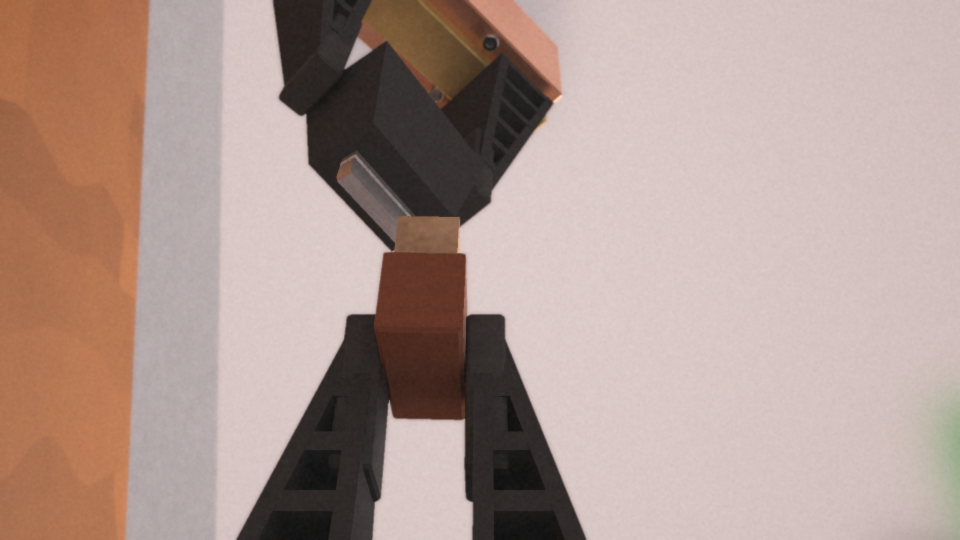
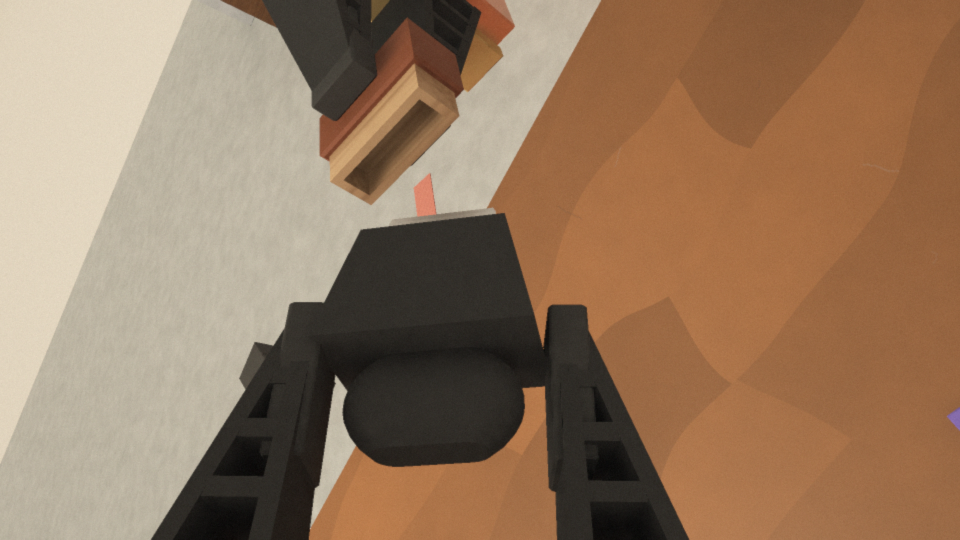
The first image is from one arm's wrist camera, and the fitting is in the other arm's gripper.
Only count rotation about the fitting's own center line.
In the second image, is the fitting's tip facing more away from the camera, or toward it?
away
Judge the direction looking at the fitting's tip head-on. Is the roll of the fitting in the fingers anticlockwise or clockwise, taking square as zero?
clockwise
